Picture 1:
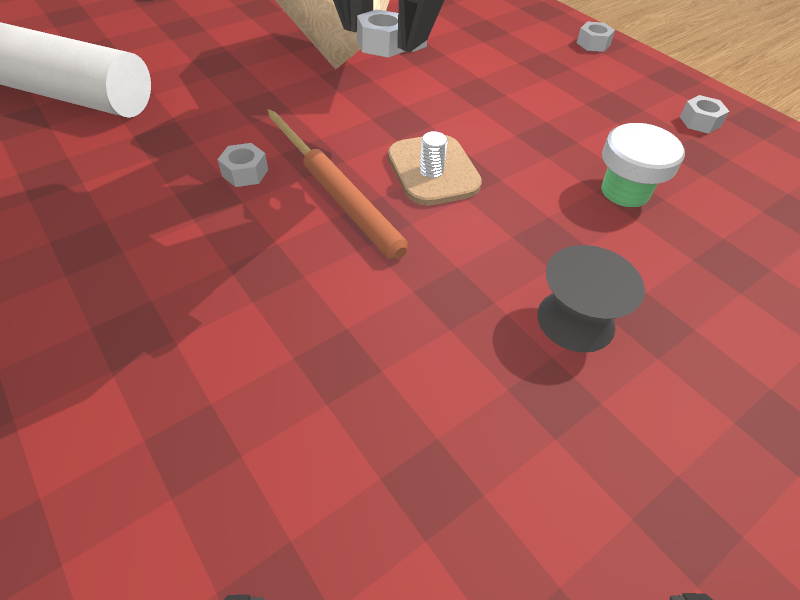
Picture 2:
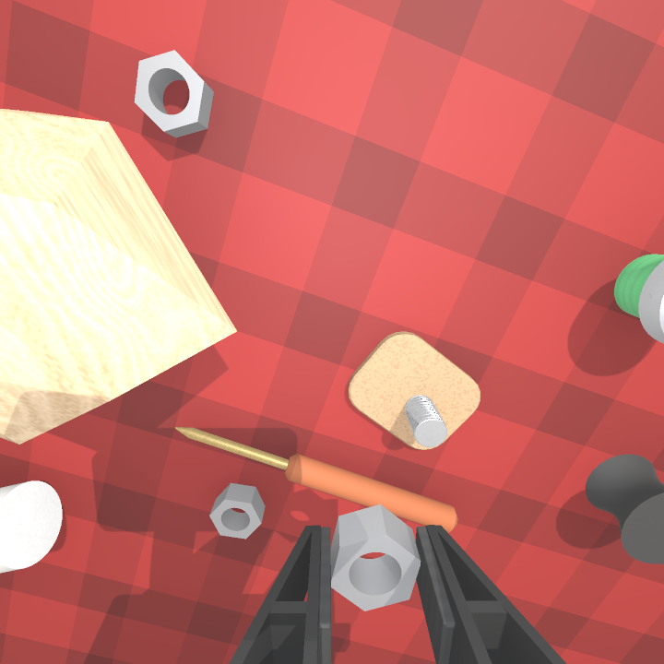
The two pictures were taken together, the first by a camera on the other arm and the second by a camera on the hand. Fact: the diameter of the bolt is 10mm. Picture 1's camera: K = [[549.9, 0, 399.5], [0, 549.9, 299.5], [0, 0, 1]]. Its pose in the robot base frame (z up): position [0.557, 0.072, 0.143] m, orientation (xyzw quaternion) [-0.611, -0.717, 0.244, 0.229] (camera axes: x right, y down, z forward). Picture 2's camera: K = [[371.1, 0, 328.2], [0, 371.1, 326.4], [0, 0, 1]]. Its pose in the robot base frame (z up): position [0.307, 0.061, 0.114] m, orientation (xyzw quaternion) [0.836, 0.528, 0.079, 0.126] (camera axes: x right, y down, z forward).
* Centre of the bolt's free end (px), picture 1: (434, 138)
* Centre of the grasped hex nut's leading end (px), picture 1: (382, 46)
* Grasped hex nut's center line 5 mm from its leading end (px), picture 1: (382, 31)
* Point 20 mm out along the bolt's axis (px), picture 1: (439, 89)
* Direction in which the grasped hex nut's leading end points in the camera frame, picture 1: [-0.07, 0.67, 0.74]
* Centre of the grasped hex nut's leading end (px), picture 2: (370, 539)
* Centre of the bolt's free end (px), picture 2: (431, 433)
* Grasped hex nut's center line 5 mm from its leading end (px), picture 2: (373, 558)
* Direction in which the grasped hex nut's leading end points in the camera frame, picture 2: [0.00, -0.23, 0.97]
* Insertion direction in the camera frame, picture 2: [0.00, -0.29, 0.96]
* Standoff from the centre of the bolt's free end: 32 mm
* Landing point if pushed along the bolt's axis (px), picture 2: (359, 449)
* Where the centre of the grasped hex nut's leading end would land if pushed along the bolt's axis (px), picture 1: (381, 126)

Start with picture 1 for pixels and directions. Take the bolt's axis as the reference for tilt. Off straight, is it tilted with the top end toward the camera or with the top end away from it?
Top away

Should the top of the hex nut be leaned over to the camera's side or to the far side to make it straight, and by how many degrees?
To the camera's side, 3 degrees.

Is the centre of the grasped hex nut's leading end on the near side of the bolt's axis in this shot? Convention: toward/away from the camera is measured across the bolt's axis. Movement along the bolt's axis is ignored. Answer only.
No

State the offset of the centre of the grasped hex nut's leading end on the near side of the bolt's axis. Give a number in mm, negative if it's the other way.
-6

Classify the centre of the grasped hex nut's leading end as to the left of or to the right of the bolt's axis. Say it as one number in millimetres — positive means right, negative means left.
-21

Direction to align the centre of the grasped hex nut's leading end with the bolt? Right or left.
Right
